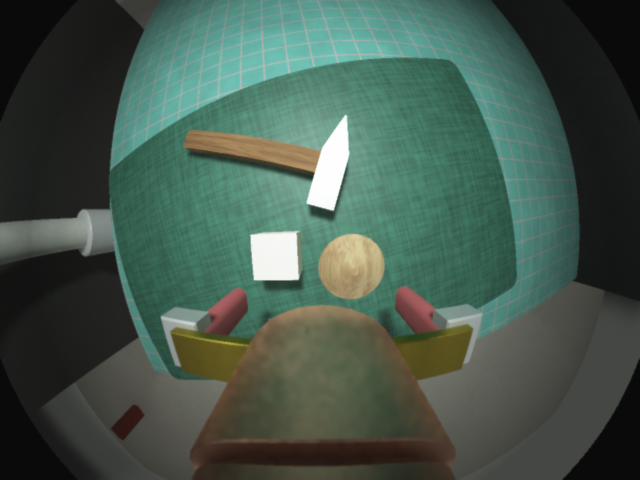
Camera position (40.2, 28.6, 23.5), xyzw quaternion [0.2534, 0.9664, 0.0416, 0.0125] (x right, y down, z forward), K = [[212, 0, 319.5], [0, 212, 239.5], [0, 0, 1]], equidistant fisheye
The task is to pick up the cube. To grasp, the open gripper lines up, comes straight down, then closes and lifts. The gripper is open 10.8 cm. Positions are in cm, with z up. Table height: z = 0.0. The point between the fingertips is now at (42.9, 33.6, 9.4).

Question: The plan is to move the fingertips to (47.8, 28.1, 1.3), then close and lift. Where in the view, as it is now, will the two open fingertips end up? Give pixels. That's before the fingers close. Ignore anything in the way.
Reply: (214, 251) and (306, 251)

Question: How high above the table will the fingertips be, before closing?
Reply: 1.3 cm

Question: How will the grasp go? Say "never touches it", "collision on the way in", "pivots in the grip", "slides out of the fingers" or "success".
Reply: success
